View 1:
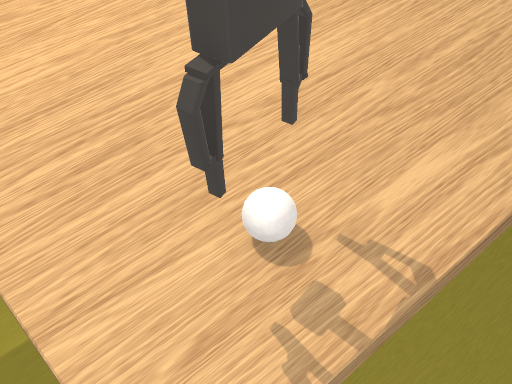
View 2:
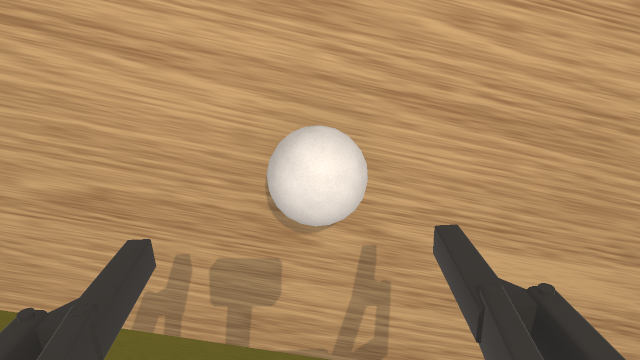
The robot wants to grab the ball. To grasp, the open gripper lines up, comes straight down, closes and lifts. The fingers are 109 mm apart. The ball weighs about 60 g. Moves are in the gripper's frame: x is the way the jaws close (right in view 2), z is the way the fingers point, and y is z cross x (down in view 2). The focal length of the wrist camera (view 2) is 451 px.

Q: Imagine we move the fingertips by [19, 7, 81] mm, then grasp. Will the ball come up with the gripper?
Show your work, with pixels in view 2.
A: Open fingertips: [235, 185] and [429, 176]
Their height above the table: 36 mm
Way in: clear.
The fingers overlap it by 21 mm from their tips.
Width at the pads: 55 mm
Once gripped, the pads press on it about 10° from head-on.
Weight: about 60 g
Center of mass: [317, 176], 1 mm horizontally from the middle of where it's gripped
The pads can hold that.
Answer: Yes

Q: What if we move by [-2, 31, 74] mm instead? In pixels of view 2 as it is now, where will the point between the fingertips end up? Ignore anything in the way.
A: [297, 226]

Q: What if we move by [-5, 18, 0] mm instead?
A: [283, 285]
